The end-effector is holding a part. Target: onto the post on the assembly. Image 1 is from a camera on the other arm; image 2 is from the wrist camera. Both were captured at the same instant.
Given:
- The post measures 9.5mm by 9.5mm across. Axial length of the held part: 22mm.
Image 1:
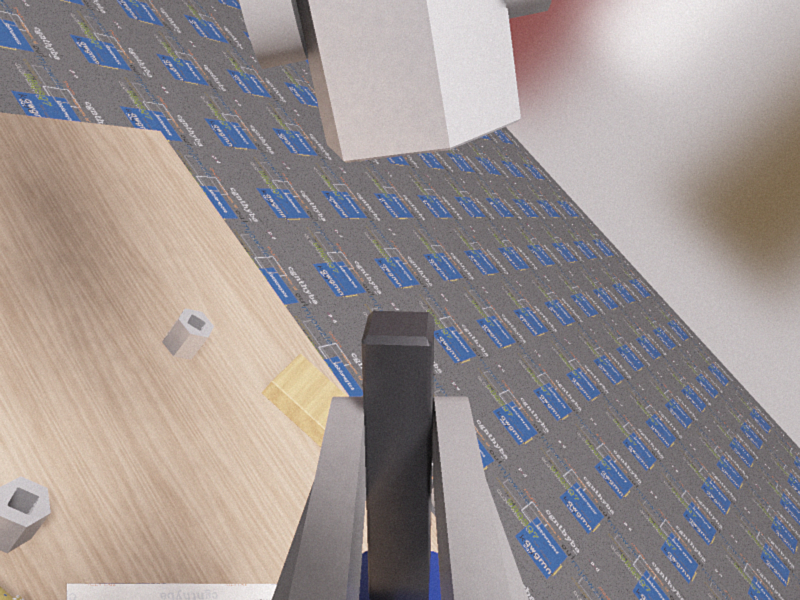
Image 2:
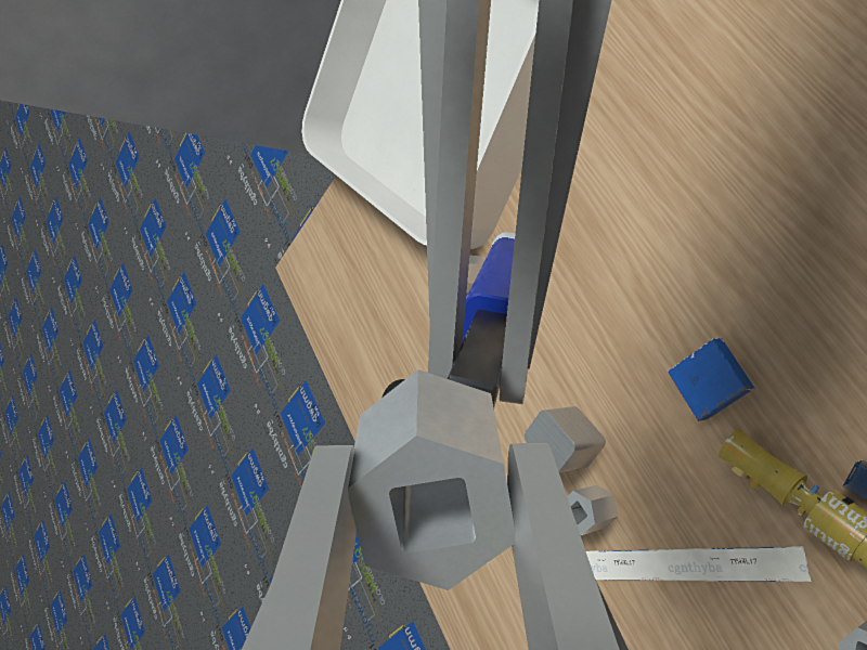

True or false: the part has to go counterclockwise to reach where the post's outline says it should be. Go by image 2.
False.
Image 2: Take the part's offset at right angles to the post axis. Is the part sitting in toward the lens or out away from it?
in
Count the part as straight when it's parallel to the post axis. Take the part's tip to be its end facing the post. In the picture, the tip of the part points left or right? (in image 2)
left
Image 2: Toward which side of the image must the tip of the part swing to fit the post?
Right
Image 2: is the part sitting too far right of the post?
no
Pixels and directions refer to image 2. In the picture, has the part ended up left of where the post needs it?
Yes
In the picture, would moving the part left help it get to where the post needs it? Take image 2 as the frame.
No
